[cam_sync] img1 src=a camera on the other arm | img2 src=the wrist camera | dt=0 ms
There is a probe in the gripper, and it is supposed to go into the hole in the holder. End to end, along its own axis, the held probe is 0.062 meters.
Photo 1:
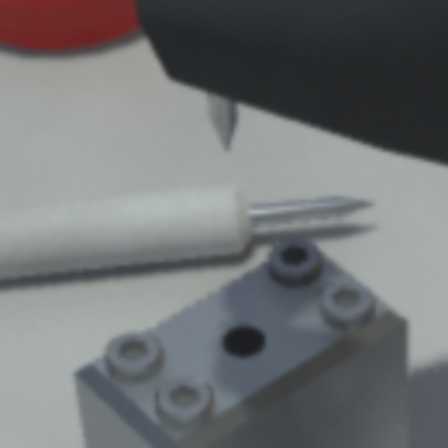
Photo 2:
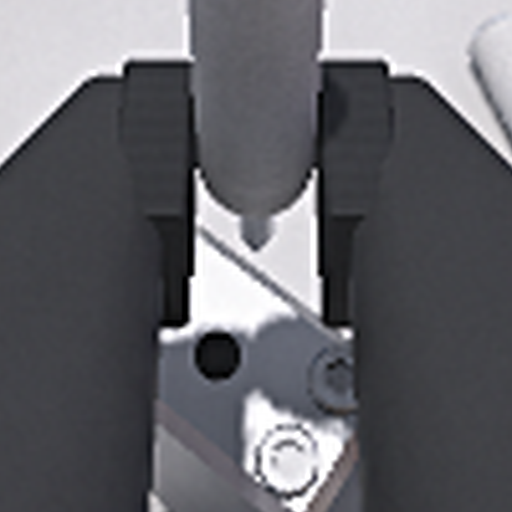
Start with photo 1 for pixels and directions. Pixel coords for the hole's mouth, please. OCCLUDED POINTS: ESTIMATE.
(243, 341)
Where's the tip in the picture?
(227, 149)
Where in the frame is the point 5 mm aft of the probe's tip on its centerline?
(224, 114)
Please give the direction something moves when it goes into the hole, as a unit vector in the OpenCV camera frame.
[0.00, 0.71, 0.70]
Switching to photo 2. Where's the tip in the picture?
(256, 251)
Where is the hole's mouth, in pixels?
(217, 355)
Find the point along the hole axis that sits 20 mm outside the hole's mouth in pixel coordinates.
(213, 289)
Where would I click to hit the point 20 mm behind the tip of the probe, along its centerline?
(256, 162)
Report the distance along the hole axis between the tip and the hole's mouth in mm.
25.6 mm
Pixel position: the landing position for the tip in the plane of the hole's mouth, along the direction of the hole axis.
(256, 339)
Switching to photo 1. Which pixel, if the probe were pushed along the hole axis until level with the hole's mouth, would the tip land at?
(239, 314)
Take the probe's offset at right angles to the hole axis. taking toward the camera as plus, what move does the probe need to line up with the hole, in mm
+4.6 mm
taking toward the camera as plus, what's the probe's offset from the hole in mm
-4.6 mm
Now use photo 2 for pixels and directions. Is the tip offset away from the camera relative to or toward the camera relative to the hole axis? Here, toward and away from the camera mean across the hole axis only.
away
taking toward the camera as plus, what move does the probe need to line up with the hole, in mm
+1.5 mm
